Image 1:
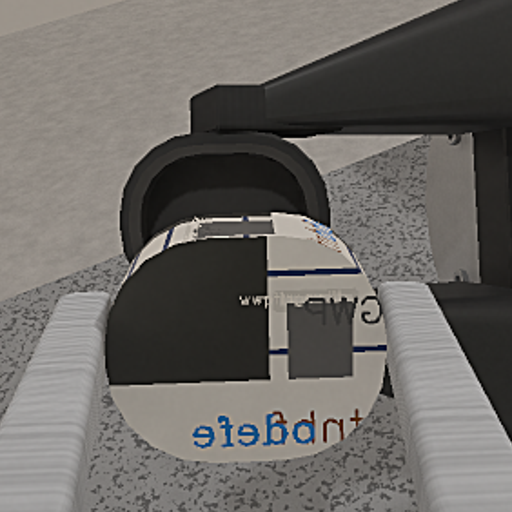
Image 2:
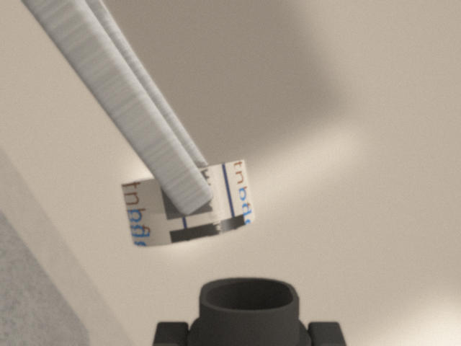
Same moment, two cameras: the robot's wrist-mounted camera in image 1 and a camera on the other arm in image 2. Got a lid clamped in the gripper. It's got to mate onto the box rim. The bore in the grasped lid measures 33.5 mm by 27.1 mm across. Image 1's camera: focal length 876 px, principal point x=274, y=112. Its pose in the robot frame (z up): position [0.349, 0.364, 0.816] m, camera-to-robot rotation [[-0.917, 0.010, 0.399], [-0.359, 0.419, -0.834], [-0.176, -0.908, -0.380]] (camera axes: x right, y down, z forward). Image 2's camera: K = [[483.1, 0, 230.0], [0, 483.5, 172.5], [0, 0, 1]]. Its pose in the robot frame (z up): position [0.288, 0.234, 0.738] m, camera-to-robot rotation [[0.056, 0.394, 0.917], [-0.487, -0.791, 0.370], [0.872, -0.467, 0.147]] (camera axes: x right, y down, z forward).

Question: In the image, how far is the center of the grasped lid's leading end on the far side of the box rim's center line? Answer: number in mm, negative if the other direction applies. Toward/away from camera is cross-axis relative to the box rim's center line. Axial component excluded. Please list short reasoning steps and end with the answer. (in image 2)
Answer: Leading end at x=196, y=228, box rim at x=248, y=292
Gap along the axis ≈ 17.2 mm
Pushed straight on, it lands at x=196, y=296
Its miss has a component of 3.3 px towards the camera
Scale that way ≈ 1.14 px/mm
Offset = 3.3 / 1.14 = 2.9 mm
=> -2.9
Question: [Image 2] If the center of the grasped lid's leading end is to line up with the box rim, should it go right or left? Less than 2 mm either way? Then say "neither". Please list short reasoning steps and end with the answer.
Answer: Leading end at x=196, y=228, box rim at x=248, y=292
Gap along the axis ≈ 17.2 mm
Pushed straight on, it lands at x=196, y=296
Its miss has a component of 52.3 px left
Scale that way ≈ 3.92 px/mm
Offset = 52.3 / 3.92 = 13.3 mm
=> right
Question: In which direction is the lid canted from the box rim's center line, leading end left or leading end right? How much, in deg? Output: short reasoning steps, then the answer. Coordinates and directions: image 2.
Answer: Leading end at x=196, y=228
10 mm back along its center line: x=188, y=189
If it were straight, that would be at x=195, y=188
The difference has a component of 7.6 px left
At about 4.01 px/mm, that's 7.6 / 4.01 = 1.9 mm
Its tail end leans asin(1.9 / 10) = 11° that way, so its leading end points right
=> right, 11°
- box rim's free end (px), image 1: x=224, y=219
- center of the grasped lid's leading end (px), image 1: x=245, y=314
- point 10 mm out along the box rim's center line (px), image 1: x=223, y=221
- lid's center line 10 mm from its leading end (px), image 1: x=246, y=338
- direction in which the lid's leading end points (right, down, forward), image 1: [-0.04, -0.09, 0.99]
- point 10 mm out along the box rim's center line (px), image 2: x=248, y=254
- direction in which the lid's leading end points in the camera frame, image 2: [0.19, 0.98, 0.04]
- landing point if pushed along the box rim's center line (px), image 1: x=245, y=300
